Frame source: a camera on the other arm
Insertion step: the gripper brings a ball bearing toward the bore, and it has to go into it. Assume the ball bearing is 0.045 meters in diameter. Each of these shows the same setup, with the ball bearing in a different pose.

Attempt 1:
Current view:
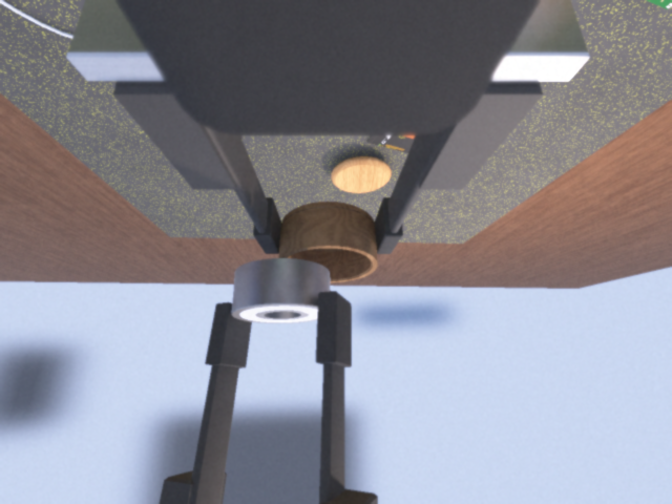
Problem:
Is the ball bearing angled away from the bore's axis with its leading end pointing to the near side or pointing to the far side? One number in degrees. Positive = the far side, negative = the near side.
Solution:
-2
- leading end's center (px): (283, 275)
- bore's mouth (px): (328, 267)
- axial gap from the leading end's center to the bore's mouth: 8.8 mm

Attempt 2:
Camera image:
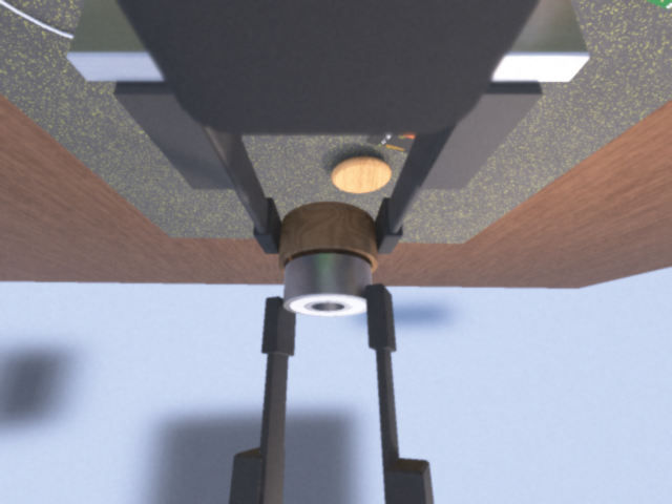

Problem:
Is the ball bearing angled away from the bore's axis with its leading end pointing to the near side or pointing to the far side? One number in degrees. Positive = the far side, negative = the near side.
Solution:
0
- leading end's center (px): (328, 270)
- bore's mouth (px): (328, 267)
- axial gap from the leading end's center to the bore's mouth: 2.2 mm

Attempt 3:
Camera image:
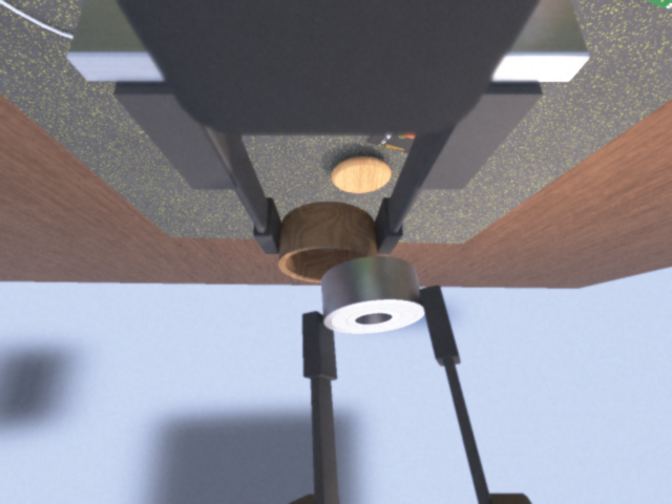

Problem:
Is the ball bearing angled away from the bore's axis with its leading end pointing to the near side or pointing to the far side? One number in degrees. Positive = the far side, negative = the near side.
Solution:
6
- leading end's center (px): (367, 279)
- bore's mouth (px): (328, 267)
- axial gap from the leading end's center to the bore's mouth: 11.4 mm

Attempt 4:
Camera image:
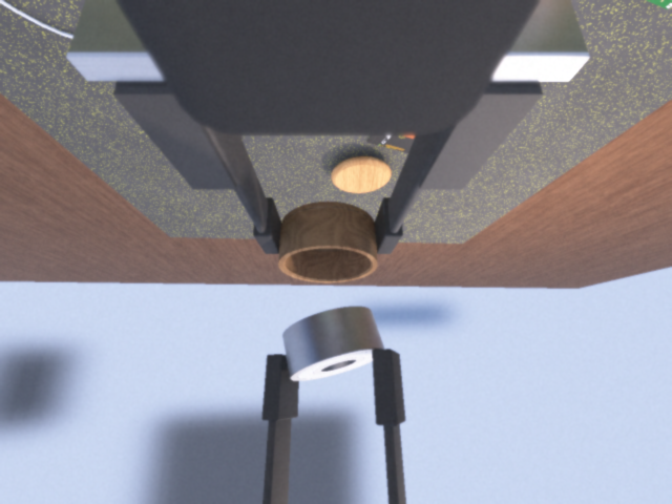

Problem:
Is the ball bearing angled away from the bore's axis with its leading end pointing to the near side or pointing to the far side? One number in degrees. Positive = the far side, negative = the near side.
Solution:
6
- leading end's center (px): (327, 325)
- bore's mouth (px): (328, 267)
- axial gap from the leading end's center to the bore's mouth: 30.8 mm

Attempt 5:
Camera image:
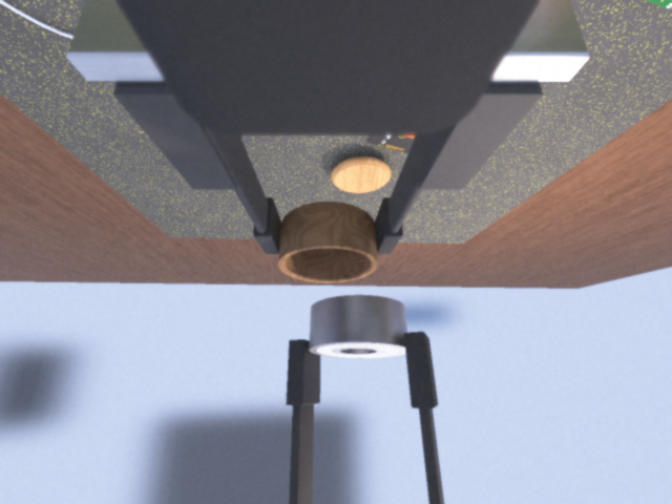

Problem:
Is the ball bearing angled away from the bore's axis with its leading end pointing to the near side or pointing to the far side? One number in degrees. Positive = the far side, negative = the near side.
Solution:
2
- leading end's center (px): (357, 309)
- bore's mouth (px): (328, 267)
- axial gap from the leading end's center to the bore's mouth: 24.2 mm

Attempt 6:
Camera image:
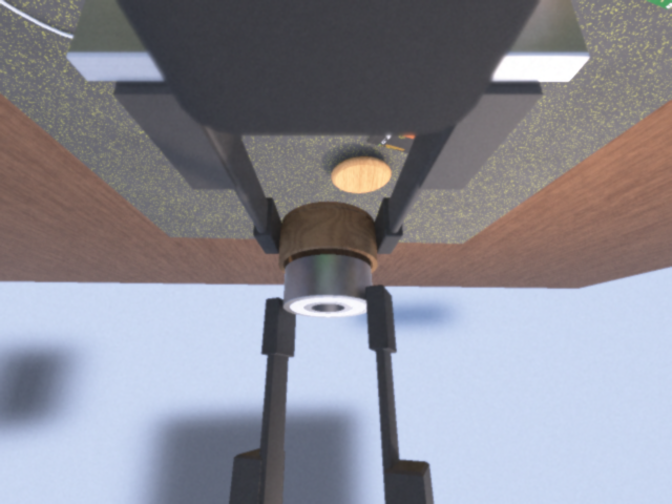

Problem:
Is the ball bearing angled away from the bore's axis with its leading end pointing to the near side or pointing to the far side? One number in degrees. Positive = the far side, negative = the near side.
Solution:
0
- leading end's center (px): (328, 271)
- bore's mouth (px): (328, 267)
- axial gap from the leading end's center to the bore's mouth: 2.7 mm

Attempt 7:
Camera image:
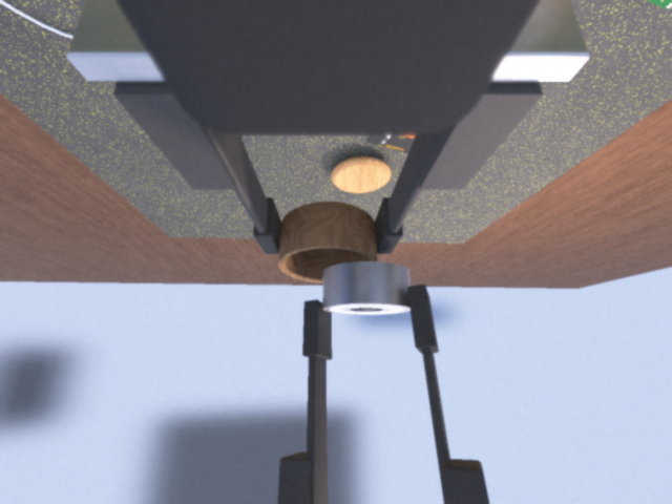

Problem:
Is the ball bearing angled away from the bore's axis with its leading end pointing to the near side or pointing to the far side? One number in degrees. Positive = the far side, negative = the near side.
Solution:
-7
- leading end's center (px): (365, 272)
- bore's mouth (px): (328, 267)
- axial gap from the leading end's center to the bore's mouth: 2.9 mm

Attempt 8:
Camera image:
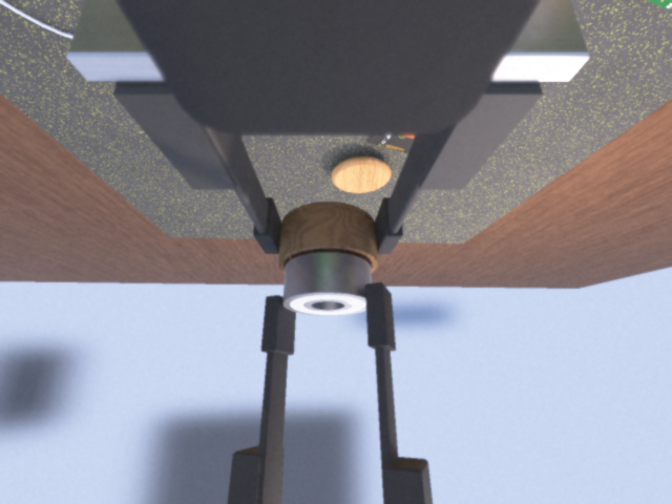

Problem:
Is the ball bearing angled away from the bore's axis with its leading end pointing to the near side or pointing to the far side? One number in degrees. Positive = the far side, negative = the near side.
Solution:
0
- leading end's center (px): (328, 269)
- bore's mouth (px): (328, 267)
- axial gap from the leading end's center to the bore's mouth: 1.6 mm
